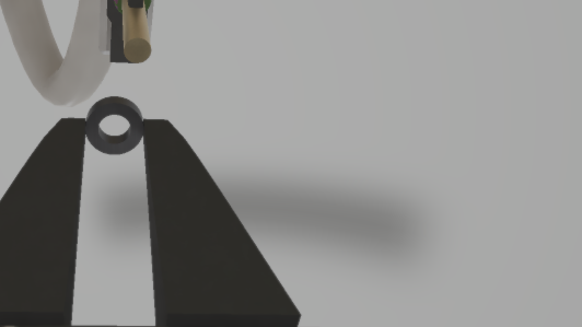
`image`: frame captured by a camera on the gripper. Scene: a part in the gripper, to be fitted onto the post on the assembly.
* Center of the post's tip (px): (137, 50)
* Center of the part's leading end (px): (114, 121)
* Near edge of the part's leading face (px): (113, 95)
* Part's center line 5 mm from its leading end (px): (114, 129)
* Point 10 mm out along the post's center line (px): (138, 63)
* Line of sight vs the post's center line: 24 deg
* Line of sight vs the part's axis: 26 deg
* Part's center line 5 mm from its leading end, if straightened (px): (114, 130)
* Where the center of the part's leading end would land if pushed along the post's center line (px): (114, 89)
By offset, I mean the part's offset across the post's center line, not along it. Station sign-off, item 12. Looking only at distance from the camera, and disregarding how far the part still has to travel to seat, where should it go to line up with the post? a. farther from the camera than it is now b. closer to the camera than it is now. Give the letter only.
b
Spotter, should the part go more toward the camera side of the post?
Yes
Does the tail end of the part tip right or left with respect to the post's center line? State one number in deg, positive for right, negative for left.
0
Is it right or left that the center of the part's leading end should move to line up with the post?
Right
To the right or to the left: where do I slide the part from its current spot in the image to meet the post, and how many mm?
To the right, 8.4 mm
